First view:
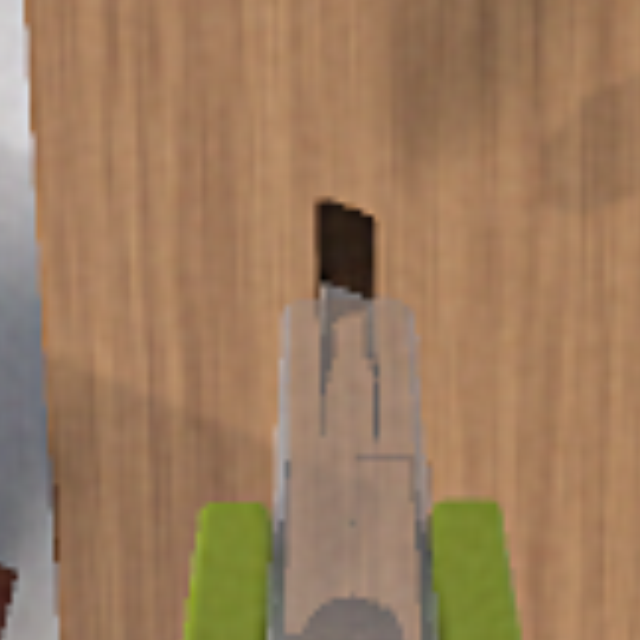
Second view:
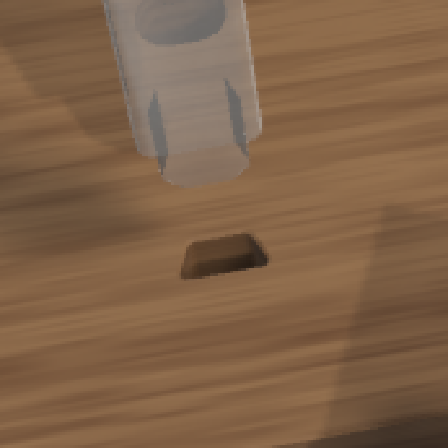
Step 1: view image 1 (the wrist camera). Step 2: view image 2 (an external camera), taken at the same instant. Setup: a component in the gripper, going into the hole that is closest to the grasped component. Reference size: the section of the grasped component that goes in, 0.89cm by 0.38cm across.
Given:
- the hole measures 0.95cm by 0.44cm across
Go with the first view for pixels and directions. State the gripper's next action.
It's lined up and straight, so guide it straight in.
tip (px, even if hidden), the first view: (348, 329)
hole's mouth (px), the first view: (347, 261)
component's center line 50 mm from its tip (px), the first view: (352, 614)
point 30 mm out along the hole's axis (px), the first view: (349, 395)
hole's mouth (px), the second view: (221, 253)
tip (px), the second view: (207, 175)
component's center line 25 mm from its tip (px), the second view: (180, 33)
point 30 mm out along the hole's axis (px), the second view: (192, 100)
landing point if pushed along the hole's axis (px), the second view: (221, 253)
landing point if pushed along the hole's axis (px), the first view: (347, 261)
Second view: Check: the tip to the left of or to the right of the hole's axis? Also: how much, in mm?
0.0 mm
